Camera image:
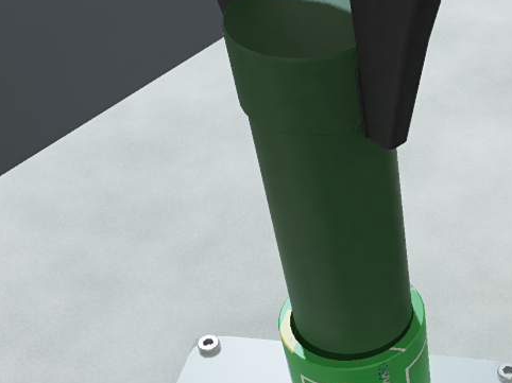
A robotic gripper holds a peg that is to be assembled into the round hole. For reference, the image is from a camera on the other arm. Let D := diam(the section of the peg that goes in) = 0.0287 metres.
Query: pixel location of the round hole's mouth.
(352, 315)
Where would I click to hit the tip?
(353, 310)
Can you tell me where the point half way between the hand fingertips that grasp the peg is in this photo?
(320, 100)
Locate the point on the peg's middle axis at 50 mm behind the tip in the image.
(326, 141)
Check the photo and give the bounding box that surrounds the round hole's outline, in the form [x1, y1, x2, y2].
[290, 273, 413, 360]
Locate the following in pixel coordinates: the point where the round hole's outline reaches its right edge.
(412, 306)
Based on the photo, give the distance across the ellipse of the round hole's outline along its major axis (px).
124 px
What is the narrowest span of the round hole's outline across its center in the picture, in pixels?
86 px
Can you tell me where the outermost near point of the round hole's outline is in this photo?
(359, 359)
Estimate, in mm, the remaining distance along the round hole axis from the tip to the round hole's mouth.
1.2 mm
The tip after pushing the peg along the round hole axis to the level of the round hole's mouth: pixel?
(354, 313)
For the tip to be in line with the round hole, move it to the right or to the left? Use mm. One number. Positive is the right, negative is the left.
-0.5
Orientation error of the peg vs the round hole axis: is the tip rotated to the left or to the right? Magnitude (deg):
Right, 0.1°
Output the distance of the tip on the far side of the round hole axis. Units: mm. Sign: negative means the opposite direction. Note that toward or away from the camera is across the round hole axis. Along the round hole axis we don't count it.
0.3
